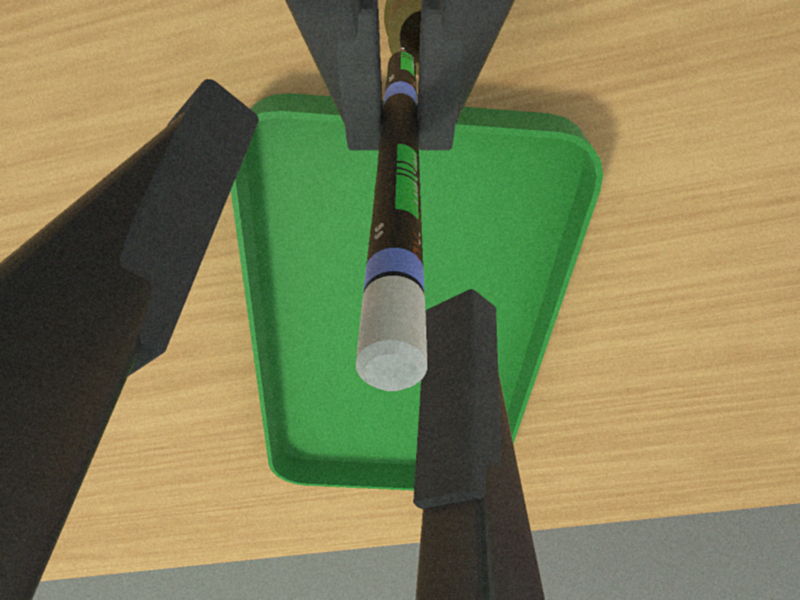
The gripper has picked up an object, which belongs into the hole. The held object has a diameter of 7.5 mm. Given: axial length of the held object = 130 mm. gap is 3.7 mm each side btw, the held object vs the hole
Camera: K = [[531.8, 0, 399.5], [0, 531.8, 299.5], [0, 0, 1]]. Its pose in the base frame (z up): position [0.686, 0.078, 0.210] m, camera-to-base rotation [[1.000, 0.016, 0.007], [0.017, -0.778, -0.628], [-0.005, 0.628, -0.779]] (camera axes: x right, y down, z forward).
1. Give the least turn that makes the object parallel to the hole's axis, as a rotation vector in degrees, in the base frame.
[0, 0, 0]

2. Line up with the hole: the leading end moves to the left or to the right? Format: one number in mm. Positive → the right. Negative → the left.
6.6

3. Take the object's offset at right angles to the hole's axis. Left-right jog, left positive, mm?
-6.6 mm

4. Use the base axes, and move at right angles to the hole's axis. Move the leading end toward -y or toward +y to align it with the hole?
+y

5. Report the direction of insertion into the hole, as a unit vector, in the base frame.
[0.00, 0.00, -1.00]

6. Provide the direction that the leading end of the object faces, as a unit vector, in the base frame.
[0.01, 0.00, -1.00]

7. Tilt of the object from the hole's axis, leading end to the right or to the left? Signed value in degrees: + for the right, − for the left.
0
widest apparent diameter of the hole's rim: 54 px
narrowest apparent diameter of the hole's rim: 49 px

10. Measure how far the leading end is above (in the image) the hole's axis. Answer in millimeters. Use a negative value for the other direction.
-1.3

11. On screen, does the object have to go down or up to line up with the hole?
Up
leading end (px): (402, 49)
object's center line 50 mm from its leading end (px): (400, 107)
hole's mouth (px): (424, 37)

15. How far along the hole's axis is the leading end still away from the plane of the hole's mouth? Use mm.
Unclear when looking along the axis: roughly 0 to 19 mm. A side view would help.
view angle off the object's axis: 14°
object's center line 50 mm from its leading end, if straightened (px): (401, 107)
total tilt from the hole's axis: 0°
